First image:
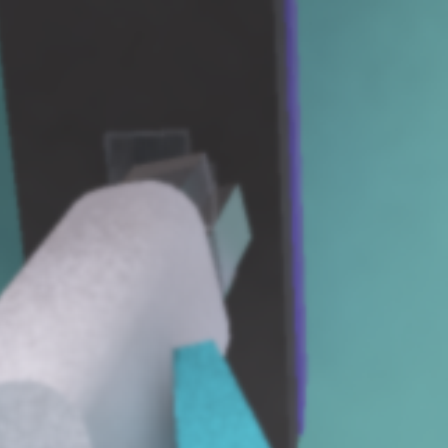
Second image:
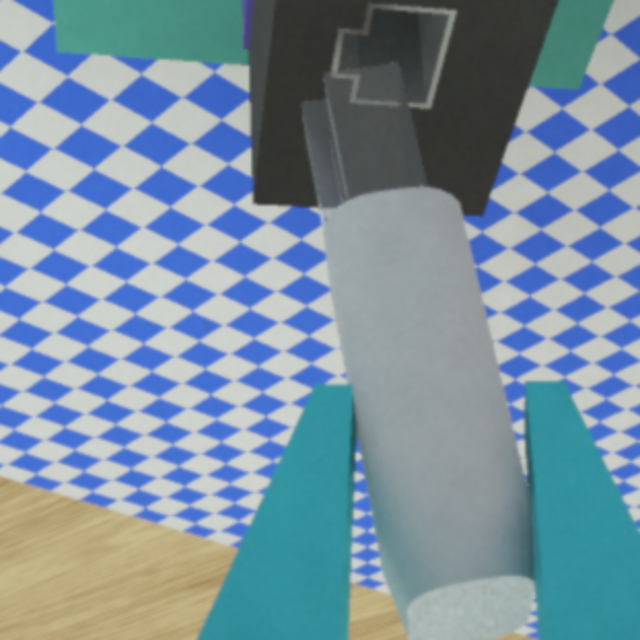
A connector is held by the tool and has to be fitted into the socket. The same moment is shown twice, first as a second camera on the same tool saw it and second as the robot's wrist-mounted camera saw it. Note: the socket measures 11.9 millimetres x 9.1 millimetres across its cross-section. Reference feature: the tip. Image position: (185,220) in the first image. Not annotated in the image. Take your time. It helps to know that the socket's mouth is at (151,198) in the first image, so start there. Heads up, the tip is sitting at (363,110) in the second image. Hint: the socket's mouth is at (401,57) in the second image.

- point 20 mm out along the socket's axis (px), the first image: (123,275)
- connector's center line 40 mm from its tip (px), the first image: (66,420)
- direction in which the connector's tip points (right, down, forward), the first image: [0.24, -0.47, 0.85]
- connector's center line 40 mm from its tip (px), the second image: (448,508)
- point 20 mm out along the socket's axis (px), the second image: (417,234)
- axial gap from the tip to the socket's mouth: 6.5 mm
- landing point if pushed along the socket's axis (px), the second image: (359,54)
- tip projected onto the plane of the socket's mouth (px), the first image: (192,197)
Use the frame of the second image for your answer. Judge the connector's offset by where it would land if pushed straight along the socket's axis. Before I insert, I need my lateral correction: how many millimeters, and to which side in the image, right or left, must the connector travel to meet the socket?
3.8 mm, right
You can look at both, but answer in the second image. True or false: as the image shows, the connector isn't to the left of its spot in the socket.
False
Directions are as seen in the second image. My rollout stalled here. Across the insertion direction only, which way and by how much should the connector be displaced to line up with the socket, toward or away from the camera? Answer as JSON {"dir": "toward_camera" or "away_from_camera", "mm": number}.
{"dir": "away_from_camera", "mm": 0.8}
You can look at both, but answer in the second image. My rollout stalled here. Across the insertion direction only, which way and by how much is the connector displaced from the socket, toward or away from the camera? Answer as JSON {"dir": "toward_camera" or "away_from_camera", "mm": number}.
{"dir": "toward_camera", "mm": 0.8}
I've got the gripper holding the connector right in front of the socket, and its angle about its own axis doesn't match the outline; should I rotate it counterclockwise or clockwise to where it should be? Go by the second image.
Rotate it 11° clockwise.
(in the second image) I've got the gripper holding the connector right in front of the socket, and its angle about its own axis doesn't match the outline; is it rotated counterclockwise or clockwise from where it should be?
It's rotated 11° counterclockwise from where it should be.
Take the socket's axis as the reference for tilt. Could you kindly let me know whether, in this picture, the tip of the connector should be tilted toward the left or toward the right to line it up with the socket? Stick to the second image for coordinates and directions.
The tip should be tilted toward the right.
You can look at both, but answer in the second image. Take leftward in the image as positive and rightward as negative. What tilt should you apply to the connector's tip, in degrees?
-6°
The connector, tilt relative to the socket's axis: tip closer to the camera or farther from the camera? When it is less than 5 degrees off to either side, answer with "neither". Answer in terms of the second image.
neither
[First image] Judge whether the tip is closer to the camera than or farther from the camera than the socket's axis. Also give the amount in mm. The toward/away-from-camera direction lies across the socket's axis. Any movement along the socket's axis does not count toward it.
closer, 1.4 mm
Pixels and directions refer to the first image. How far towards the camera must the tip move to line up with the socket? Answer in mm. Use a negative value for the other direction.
-1.4
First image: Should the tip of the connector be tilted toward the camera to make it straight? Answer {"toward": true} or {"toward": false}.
{"toward": false}
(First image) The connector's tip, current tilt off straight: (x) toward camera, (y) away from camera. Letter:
x
